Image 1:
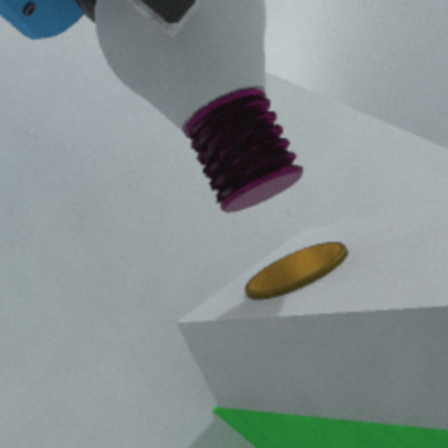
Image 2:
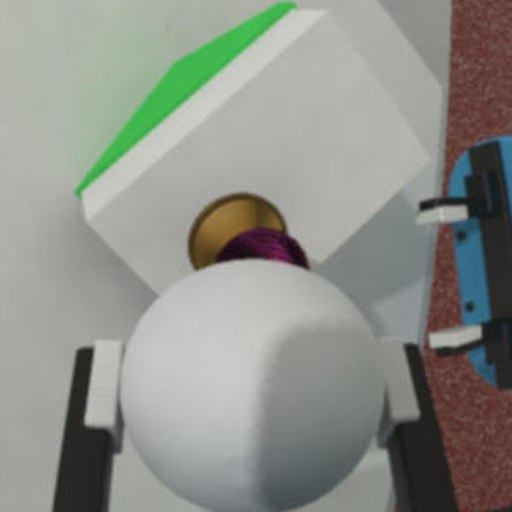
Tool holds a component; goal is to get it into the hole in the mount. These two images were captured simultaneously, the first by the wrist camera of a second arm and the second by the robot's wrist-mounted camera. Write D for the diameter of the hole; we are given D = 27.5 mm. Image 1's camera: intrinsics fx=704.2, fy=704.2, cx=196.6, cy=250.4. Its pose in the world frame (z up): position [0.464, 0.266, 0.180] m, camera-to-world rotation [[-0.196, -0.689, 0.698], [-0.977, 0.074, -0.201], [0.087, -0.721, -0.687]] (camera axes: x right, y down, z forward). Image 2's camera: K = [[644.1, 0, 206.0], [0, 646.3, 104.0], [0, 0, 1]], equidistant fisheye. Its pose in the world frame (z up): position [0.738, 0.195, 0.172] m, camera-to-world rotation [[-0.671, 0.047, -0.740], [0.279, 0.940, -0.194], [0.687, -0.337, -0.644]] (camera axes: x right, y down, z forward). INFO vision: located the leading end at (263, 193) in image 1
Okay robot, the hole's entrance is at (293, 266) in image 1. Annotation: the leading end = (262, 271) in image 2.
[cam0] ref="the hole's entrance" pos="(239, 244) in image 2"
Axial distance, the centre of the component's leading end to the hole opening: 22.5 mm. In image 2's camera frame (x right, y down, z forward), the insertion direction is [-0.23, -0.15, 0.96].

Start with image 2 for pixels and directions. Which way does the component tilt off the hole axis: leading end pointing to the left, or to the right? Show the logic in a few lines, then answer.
Leading end at (262, 271)
50 mm back along its center line: (253, 371)
If it were straight, that would be at (340, 366)
The difference has a component of 82.6 px to the left
At about 4.82 px/mm, that's 82.6 / 4.82 = 17.1 mm
Its rear end leans asin(17.1 / 50) = 20° that way, so its leading end points to the right
=> right
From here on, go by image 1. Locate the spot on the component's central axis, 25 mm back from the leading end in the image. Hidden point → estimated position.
(225, 114)
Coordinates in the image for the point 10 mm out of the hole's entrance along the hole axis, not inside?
(279, 235)
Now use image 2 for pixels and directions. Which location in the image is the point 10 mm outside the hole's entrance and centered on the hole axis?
(249, 256)
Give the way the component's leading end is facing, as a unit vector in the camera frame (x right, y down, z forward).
[0.11, -0.15, 0.98]
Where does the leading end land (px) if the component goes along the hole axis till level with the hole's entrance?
(238, 241)
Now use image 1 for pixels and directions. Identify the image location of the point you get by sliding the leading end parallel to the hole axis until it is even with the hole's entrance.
(296, 265)
